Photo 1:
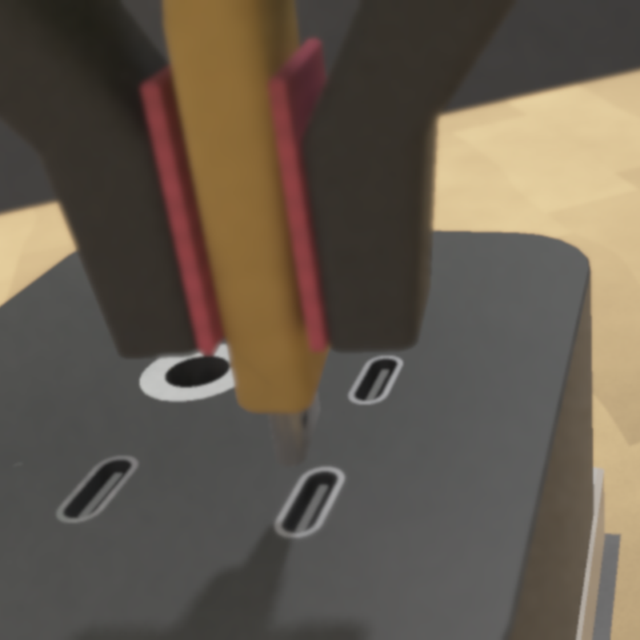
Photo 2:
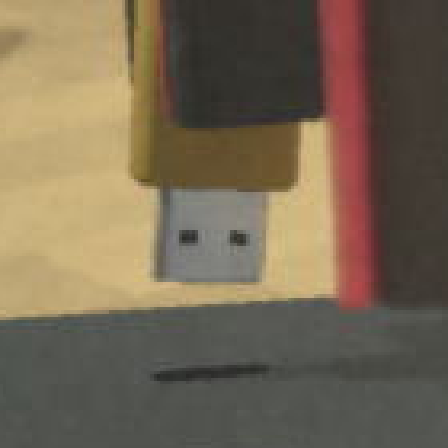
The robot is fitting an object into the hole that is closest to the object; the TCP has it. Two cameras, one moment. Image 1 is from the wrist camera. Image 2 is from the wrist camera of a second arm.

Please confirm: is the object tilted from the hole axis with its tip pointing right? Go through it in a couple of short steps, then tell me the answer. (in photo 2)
Tip at (207, 280)
10 mm back along its center line: (215, 143)
If it were straight, that would be at (200, 144)
The difference has a component of 14.4 px right
At about 14.02 px/mm, that's 14.4 / 14.02 = 1.0 mm
Its tail end leans asin(1.0 / 10) = 6° that way, so its tip points left
Final answer: no
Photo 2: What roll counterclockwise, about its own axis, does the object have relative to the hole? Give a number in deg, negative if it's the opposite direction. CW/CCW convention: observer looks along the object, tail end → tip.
8
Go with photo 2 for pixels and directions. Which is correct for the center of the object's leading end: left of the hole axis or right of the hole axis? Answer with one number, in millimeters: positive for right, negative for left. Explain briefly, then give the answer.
Tip at (207, 280), hole at (211, 373)
Gap along the axis ≈ 7.0 mm
Pushed straight in, it lands at (212, 373)
Its miss has a component of 0.7 px right
Scale that way ≈ 13.7 px/mm
Offset = 0.7 / 13.7 = 0.1 mm
Final answer: 0.1
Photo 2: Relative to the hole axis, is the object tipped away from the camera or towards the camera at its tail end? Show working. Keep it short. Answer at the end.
Tip at (207, 280)
10 mm back along its center line: (215, 143)
If it were straight, that would be at (200, 144)
The difference has a component of 1.9 px away from the camera
At about 2.54 px/mm, that's 1.9 / 2.54 = 0.7 mm
Its tail end leans asin(0.7 / 10) = 4° that way, so its tip points towards the camera
Final answer: away
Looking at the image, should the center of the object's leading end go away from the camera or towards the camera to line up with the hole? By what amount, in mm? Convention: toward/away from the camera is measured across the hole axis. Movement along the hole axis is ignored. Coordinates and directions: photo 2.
0.0 mm
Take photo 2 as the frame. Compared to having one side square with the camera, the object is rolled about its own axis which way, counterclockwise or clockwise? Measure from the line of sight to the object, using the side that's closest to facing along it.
counterclockwise
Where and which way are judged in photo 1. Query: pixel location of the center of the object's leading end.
(299, 435)
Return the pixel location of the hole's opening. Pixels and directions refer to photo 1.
(310, 501)
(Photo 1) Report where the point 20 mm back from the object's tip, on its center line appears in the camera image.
(267, 229)
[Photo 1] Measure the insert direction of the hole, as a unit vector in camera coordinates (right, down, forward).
[0.04, 0.88, 0.47]
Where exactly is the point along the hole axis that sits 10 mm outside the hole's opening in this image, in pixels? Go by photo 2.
(204, 240)
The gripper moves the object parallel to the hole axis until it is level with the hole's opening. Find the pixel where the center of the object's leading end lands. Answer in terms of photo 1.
(310, 501)
